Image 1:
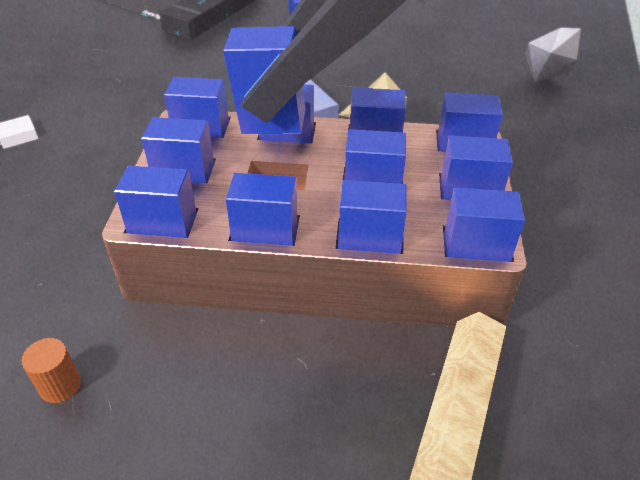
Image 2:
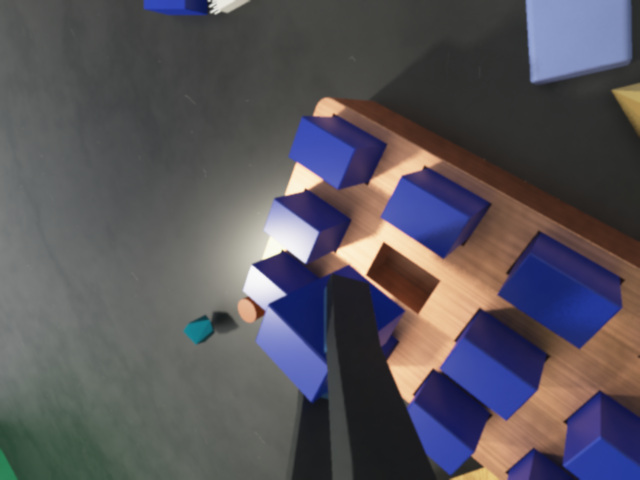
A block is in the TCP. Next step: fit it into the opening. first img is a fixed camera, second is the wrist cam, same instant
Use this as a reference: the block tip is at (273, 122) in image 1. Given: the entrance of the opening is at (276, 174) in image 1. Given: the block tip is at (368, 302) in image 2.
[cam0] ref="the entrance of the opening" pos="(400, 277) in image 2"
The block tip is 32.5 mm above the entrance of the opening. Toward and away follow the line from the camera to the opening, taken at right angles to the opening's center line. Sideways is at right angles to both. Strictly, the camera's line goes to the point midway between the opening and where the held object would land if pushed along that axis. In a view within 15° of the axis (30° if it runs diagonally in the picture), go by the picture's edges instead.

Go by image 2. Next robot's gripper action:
Tilt the block's back end 3.4° down in the image and 4.7° closer to the camera, pivoting on its tip. Then guide it straight in.
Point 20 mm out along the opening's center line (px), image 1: (275, 143)
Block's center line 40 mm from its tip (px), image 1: (261, 48)
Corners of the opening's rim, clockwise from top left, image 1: (250, 160), (308, 164), (304, 190), (243, 185)
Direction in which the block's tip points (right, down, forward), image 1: [0.08, 0.67, 0.74]
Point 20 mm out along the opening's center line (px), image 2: (381, 292)
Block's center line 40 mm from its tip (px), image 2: (300, 346)
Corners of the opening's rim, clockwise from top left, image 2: (383, 241), (440, 280), (418, 314), (365, 275)
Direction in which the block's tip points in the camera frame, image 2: [0.65, -0.24, 0.72]
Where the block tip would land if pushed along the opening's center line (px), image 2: (400, 277)
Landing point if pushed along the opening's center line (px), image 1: (276, 174)
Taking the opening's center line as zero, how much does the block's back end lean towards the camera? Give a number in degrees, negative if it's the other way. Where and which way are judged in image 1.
2.6
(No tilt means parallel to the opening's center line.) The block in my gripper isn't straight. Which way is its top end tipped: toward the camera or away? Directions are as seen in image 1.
Toward the camera.
